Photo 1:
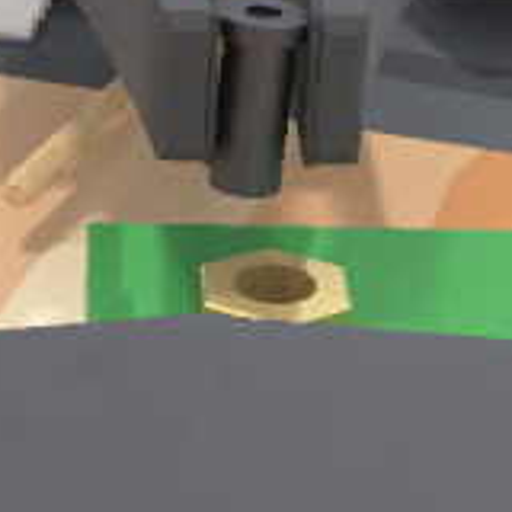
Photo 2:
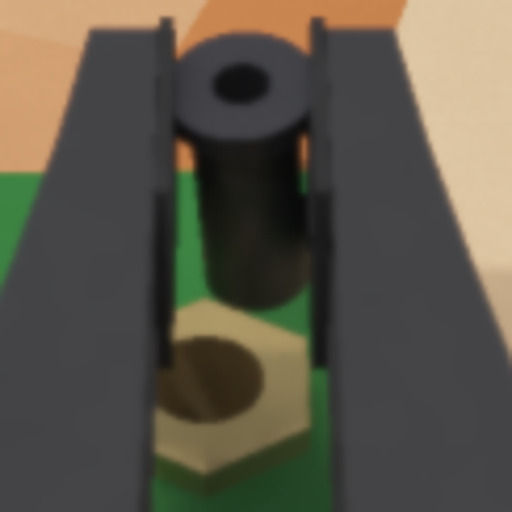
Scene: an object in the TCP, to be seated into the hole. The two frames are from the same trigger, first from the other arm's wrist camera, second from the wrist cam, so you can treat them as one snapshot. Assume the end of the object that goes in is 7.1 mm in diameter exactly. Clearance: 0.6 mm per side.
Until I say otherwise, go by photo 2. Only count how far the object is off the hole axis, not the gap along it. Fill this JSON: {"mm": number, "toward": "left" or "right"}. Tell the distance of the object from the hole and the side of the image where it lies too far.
{"mm": 3.5, "toward": "right"}
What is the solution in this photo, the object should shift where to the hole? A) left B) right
A
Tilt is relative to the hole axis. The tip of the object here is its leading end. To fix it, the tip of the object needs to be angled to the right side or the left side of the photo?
It needs to be angled to the left side.
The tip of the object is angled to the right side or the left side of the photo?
It is angled to the right side.
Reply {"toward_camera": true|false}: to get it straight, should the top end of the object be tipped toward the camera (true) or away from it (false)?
{"toward_camera": false}
